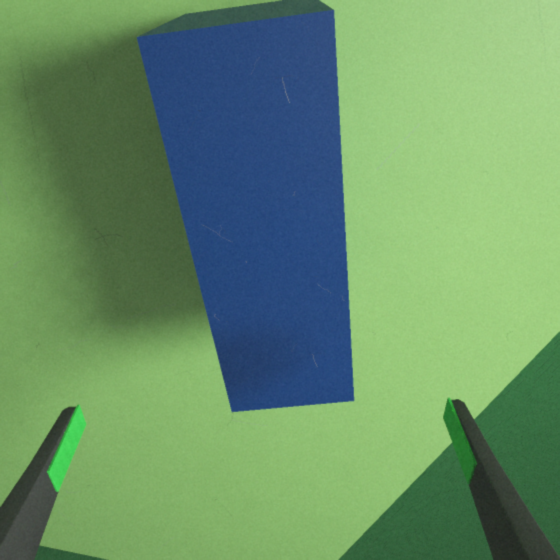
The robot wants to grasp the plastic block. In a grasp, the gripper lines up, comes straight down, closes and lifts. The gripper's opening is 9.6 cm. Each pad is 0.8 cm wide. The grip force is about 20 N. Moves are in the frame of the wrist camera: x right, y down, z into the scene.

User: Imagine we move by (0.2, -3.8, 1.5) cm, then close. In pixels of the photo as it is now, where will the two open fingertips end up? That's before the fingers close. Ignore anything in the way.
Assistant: (111, 270) and (435, 264)

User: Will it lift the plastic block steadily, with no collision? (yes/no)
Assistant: no

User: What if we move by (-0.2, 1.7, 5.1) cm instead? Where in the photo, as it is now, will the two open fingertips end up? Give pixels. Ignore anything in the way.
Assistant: (132, 422) and (391, 417)

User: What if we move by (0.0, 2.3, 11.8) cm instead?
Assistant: (177, 394) and (365, 391)

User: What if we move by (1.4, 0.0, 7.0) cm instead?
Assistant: (187, 366) and (420, 362)
